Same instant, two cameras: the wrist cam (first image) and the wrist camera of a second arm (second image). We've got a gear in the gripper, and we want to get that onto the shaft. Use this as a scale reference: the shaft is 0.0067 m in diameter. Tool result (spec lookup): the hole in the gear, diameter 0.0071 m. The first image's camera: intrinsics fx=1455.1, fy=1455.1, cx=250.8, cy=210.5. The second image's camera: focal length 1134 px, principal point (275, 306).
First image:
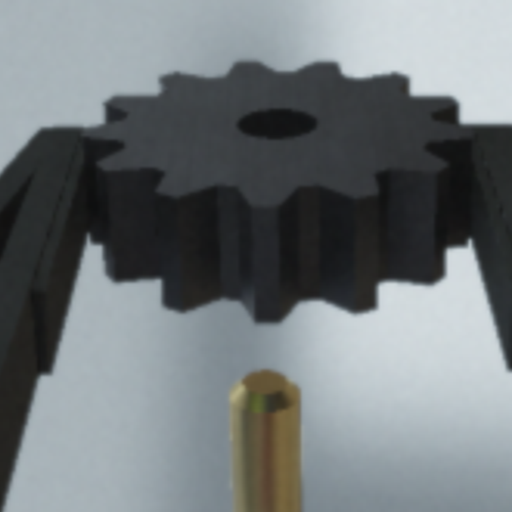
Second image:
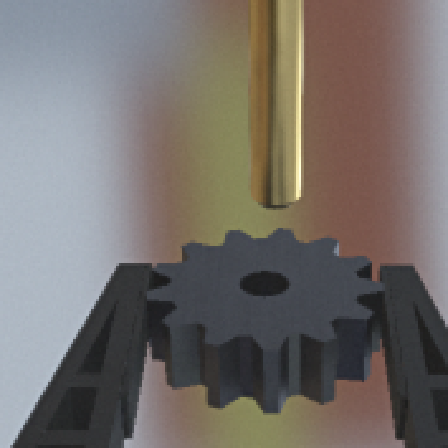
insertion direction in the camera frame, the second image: [0.00, -0.84, -0.54]
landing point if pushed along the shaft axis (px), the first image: (281, 367)
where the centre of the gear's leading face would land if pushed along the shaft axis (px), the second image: (264, 193)
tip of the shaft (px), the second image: (275, 202)
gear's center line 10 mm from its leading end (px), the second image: (265, 342)
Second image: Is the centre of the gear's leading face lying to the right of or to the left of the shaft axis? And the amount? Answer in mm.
left, 1 mm
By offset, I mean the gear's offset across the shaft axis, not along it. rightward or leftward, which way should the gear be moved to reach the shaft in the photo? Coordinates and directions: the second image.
rightward
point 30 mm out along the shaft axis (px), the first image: (259, 73)
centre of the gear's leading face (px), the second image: (264, 283)
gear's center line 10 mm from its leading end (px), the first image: (277, 126)
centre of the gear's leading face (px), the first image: (279, 230)
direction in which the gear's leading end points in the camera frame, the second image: [-0.01, -0.85, -0.53]
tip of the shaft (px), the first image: (265, 381)
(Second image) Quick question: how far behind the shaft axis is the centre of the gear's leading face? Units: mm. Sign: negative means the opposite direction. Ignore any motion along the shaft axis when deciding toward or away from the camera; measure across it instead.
2
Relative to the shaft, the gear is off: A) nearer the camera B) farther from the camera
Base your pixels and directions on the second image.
B
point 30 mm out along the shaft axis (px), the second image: (275, 383)
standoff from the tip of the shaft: 14 mm
